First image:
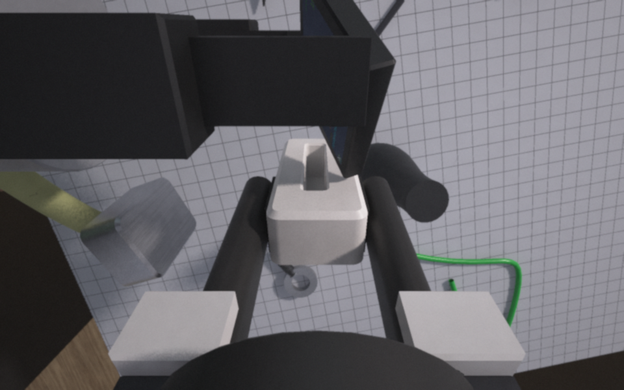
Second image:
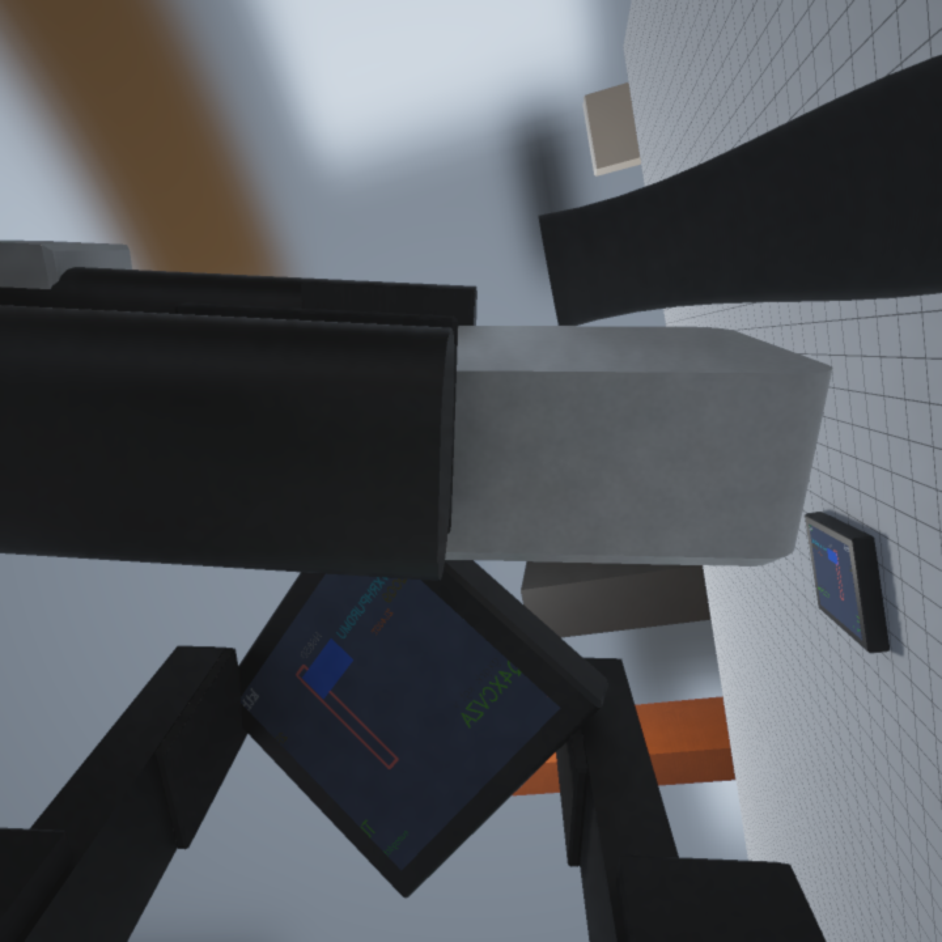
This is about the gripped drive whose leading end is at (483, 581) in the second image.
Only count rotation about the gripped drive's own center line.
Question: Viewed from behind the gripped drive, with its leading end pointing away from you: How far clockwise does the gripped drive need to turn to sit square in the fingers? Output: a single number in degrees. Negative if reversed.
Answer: 22
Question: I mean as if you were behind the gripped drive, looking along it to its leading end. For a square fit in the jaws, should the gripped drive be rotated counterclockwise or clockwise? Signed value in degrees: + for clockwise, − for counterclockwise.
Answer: 22
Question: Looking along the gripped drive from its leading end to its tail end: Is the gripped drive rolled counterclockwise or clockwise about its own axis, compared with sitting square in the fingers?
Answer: clockwise
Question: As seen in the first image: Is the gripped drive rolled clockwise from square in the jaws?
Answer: no
